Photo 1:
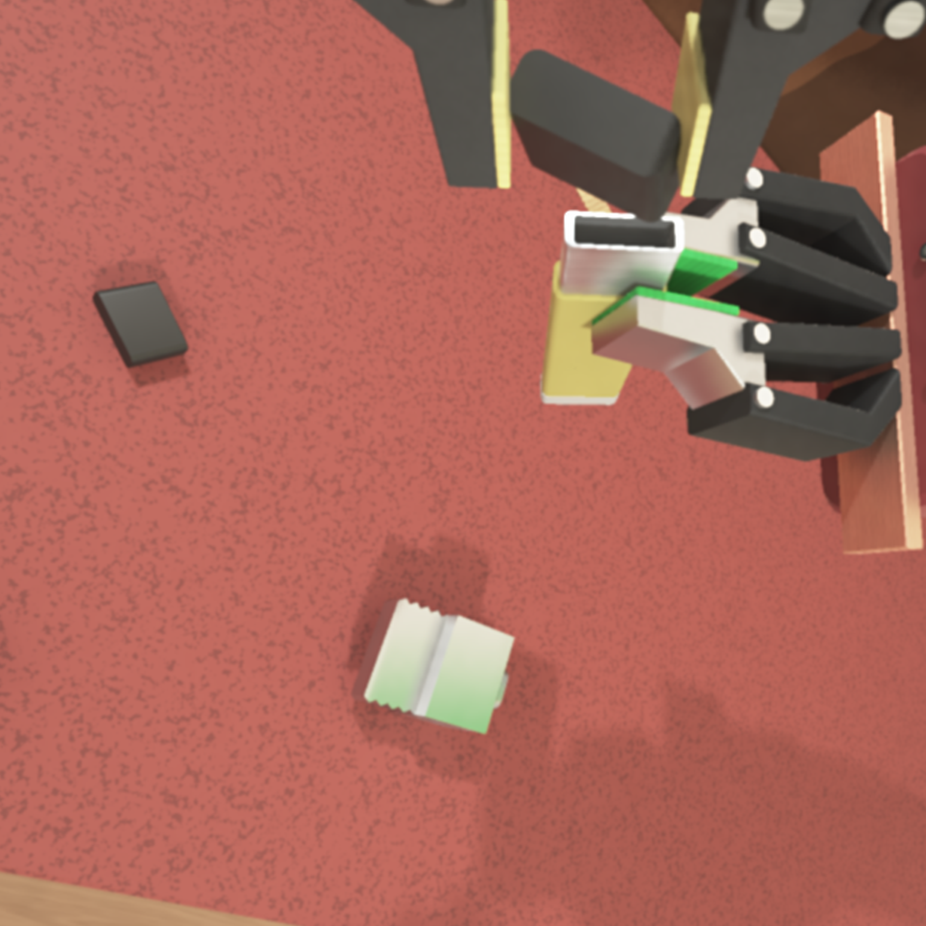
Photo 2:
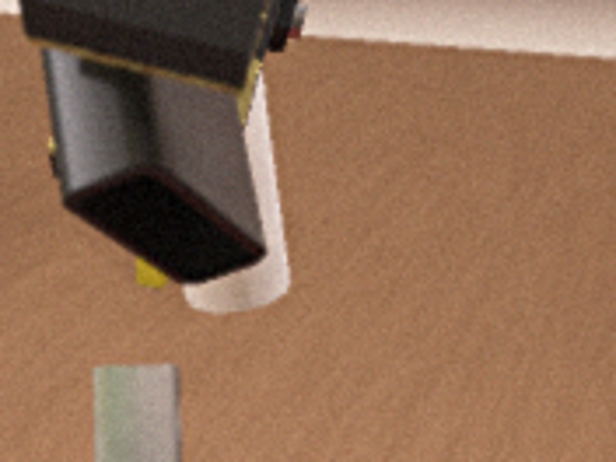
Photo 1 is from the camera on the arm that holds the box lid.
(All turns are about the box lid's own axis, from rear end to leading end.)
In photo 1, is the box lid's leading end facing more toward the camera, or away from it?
Away
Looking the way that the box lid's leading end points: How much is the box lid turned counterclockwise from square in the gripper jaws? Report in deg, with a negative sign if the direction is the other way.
-27
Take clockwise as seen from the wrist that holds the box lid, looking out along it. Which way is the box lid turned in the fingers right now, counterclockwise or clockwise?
Clockwise
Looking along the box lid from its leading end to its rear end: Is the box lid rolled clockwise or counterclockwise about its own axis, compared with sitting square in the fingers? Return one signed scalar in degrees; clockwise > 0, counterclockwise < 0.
-27
